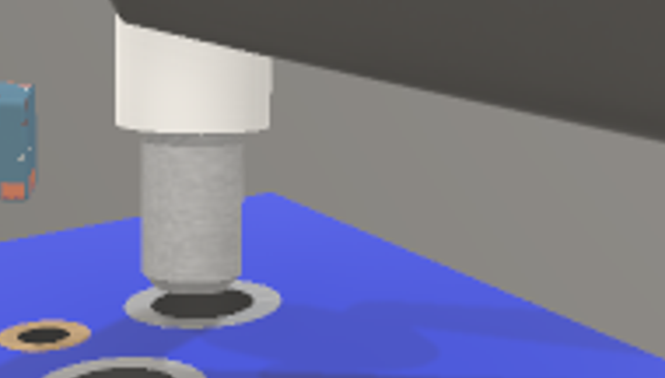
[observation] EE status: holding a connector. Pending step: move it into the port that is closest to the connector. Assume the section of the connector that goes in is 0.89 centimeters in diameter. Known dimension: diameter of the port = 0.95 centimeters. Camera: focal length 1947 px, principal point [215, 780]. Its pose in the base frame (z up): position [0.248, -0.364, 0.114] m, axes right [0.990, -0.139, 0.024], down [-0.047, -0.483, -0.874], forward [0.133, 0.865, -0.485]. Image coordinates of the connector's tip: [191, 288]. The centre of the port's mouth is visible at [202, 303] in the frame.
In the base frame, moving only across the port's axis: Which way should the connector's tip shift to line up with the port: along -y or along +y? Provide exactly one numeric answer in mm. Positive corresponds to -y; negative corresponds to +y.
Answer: -1.7

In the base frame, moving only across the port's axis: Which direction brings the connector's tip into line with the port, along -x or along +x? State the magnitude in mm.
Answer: +x, 1.2 mm

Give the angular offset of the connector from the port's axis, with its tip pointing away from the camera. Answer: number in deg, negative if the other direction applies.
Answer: -6

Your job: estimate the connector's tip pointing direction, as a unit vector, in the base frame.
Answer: [0.00, -0.07, -1.00]

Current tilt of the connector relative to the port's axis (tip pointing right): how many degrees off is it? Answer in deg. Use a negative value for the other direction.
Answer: -4

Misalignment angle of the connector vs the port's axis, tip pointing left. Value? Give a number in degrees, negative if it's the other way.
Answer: 4

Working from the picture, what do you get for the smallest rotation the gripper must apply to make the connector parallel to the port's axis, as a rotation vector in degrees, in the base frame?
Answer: [6, -4, 0]

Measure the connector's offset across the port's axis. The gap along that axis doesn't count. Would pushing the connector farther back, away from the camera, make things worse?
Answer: No
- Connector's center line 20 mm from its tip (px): [193, 51]
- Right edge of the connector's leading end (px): [225, 288]
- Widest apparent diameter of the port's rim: 103 px
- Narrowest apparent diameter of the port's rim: 32 px
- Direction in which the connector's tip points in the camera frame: [-0.01, 0.91, 0.42]
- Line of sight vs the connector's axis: 79°
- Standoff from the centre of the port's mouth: 2.0 mm
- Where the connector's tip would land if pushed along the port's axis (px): [192, 310]
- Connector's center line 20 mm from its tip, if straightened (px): [178, 55]
